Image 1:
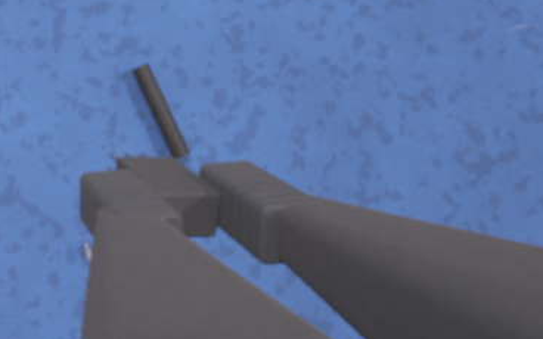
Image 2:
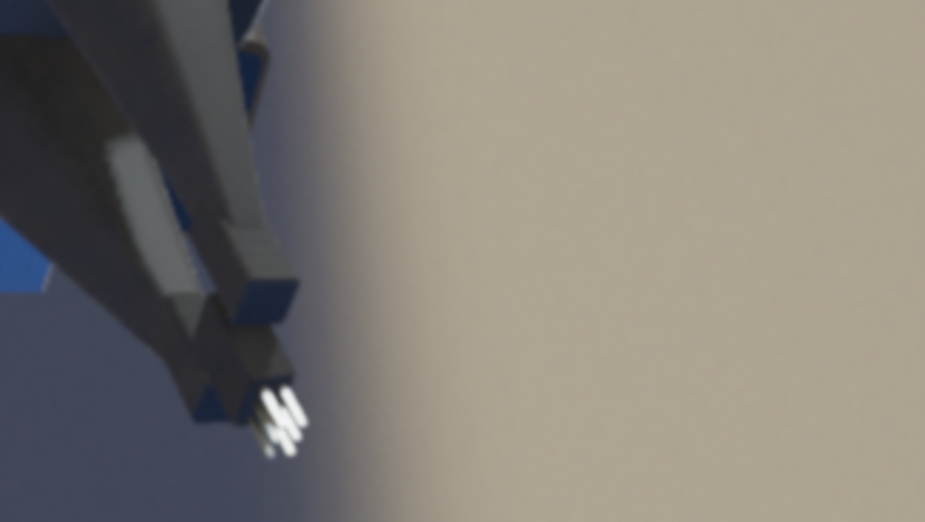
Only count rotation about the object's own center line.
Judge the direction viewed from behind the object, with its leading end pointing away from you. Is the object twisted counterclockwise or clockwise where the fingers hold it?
clockwise
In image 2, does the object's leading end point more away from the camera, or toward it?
toward
